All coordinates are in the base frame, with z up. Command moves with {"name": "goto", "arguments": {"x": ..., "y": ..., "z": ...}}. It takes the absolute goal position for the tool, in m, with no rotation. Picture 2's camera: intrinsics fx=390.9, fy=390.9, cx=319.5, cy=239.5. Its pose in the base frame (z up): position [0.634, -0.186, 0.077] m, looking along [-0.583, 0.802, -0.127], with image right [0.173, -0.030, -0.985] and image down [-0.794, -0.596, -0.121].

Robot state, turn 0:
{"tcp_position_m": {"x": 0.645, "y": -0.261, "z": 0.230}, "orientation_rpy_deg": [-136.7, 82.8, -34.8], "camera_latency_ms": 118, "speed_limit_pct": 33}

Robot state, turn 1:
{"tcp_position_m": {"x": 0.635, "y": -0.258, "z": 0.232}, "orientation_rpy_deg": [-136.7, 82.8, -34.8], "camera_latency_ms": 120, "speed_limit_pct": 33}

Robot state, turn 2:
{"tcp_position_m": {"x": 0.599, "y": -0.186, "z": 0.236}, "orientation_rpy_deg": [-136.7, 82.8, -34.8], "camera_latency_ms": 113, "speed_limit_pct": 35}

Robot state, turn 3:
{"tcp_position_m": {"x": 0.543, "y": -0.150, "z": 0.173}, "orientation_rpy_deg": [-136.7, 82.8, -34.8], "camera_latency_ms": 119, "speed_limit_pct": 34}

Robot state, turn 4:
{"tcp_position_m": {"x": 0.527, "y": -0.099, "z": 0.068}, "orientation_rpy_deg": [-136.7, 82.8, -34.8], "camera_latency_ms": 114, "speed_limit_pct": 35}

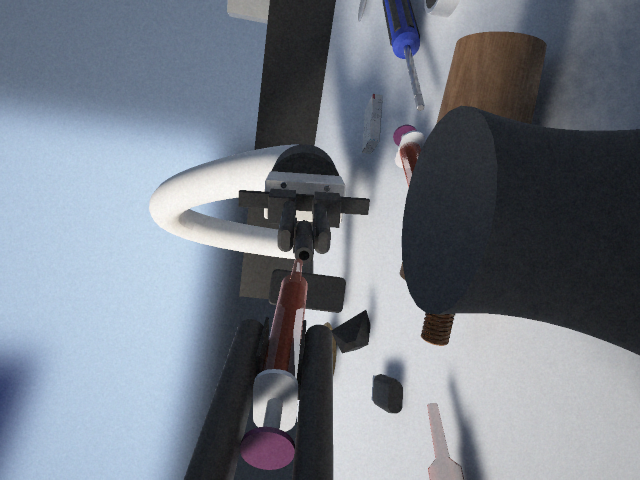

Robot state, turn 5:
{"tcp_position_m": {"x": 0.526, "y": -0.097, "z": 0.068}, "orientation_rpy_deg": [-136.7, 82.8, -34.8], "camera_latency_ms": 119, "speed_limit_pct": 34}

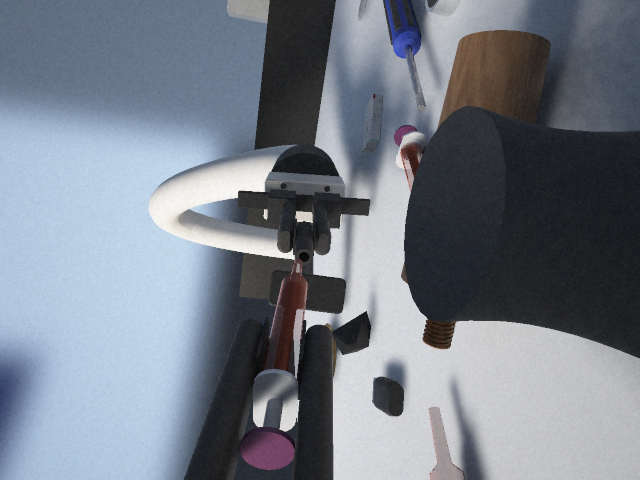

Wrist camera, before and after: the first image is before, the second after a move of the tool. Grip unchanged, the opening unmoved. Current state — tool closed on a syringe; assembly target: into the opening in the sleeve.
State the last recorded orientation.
[-136.7, 82.8, -34.8]

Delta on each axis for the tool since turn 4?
{"x": -0.001, "y": 0.002, "z": 0.000}

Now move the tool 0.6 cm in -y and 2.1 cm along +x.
{"name": "goto", "arguments": {"x": 0.547, "y": -0.103, "z": 0.068}}
